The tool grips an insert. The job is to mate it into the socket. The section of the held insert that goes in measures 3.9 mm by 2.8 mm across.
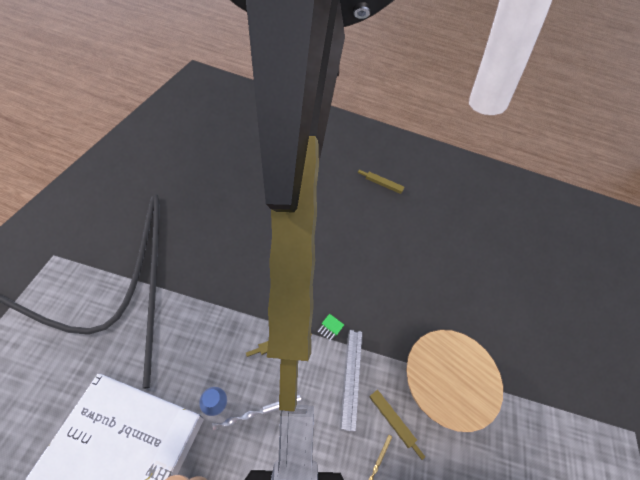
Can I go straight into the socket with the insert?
No. Swing the insert's tail end 7° farther from the camera, pivoting on its tip. Twist it 8° counterclockwise, as seen from its tail end. Move the insert 2.4 mm right. Then slide it straight in.
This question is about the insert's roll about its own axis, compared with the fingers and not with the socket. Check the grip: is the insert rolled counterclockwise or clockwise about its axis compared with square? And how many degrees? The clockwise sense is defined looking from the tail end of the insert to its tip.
Unclear from this view: somewhere between 17° clockwise and 13° counterclockwise. A closer look or another angle would help.
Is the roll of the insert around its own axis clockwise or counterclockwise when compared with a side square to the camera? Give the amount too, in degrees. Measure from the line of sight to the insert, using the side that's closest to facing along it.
Unclear from this view: somewhere between 24° clockwise and 6° counterclockwise. I'd look again from closer, or from another side.
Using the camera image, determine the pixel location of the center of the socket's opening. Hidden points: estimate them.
x=297, y=410
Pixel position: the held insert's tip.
x=287, y=408
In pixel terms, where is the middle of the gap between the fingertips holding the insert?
x=288, y=214
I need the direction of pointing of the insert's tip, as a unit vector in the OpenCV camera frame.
[-0.04, 1.00, 0.06]
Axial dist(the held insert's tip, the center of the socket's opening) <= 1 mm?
yes
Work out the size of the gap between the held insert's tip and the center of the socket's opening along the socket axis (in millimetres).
0.5
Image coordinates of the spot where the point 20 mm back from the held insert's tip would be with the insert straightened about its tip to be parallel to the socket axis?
x=291, y=326
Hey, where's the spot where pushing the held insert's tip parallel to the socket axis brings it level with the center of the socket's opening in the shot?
x=287, y=410
